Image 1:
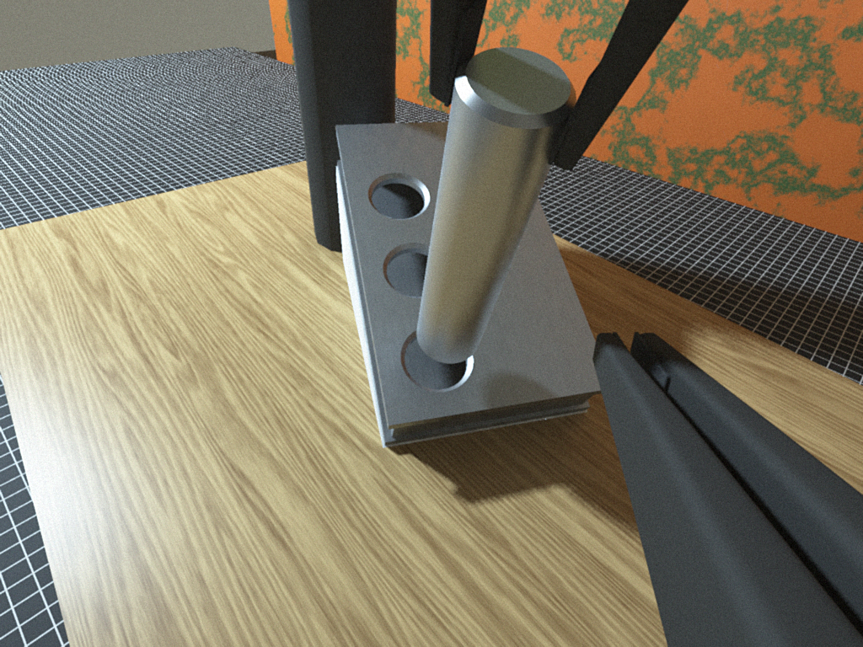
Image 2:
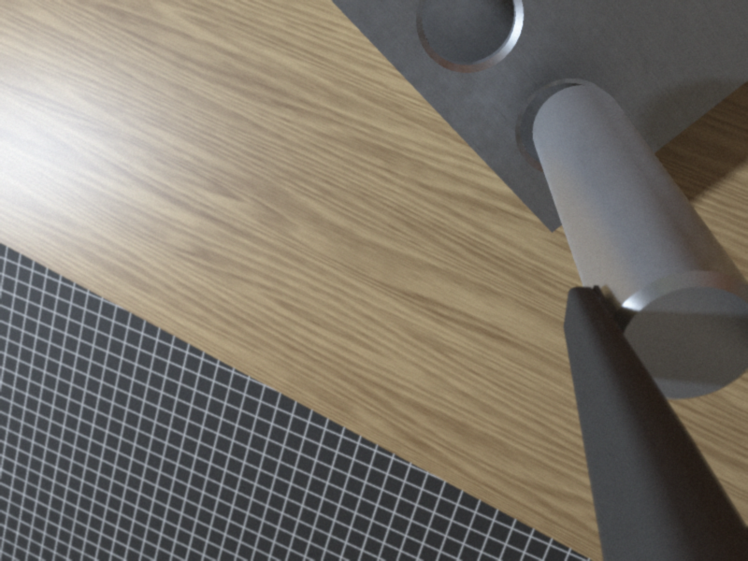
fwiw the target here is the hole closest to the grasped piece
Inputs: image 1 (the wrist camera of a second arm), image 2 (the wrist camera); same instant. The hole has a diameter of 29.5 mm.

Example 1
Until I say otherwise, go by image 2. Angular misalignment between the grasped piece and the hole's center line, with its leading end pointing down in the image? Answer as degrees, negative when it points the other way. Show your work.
Leading end at x=576, y=127
50 mm back along its center line: x=608, y=188
If it were straight, that would be at x=616, y=188
The difference has a component of 0.5 px down in the image
At about 3.65 px/mm, that's 0.5 / 3.65 = 0.1 mm
Its tail end leans asin(0.1 / 50) = 0° that way
=> 0
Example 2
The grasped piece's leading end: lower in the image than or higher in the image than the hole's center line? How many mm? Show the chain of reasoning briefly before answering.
Leading end at x=576, y=127, hole at x=565, y=128
Gap along the axis ≈ 13.7 mm
Pushed straight in, it lands at x=568, y=114
Its miss has a component of 14.3 px up in the image
Scale that way ≈ 2.95 px/mm
Offset = 14.3 / 2.95 = 4.8 mm
=> higher, 4.8 mm
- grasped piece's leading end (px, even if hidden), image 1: x=447, y=336
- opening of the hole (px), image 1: x=437, y=357
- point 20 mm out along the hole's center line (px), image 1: x=444, y=338
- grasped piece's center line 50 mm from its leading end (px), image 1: x=466, y=269
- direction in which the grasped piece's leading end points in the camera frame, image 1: [-0.10, 0.49, 0.87]
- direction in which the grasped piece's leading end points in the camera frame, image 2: [0.07, -0.49, 0.87]
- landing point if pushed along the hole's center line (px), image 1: x=443, y=350
